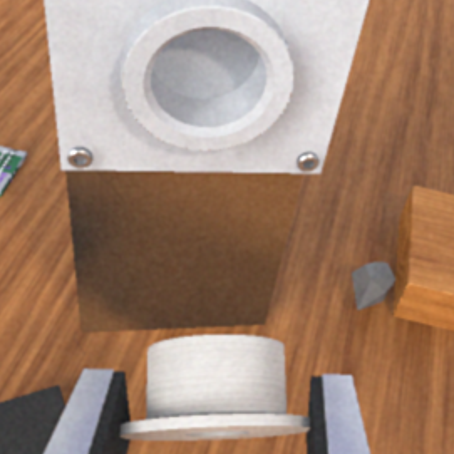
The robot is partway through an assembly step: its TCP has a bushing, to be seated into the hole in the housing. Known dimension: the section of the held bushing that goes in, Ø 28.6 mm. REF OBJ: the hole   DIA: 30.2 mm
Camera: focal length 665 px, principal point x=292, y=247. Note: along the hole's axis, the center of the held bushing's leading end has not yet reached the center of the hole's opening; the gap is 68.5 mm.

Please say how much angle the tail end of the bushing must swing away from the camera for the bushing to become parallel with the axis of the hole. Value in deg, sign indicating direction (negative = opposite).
-21
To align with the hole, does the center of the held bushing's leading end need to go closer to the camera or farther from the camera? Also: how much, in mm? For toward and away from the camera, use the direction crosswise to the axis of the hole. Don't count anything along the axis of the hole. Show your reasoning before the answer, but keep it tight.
Leading end at x=216, y=348, hole at x=210, y=85
Gap along the axis ≈ 68.5 mm
Pushed straight in, it lands at x=191, y=140
Its miss has a component of 51.6 px farther from the camera
Scale that way ≈ 3.01 px/mm
Offset = 51.6 / 3.01 = 17.1 mm
So: closer, 17.1 mm
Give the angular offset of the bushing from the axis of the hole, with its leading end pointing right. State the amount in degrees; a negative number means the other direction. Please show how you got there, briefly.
Leading end at x=216, y=348
10 mm back along its center line: x=217, y=396
If it were straight, that would be at x=221, y=390
The difference has a component of 5.8 px left
At about 4.92 px/mm, that's 5.8 / 4.92 = 1.2 mm
Its tail end leans asin(1.2 / 10) = 7° that way, so its leading end points right
So: 7
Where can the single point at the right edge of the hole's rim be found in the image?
x=267, y=79
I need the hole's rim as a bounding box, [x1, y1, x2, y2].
[151, 33, 267, 131]
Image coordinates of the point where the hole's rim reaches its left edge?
x=151, y=92
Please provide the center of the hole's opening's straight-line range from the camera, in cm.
17.9 cm
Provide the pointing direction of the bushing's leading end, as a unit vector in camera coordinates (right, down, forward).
[-0.05, -0.94, 0.33]
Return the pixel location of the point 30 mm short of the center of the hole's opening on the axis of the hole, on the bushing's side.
x=222, y=163
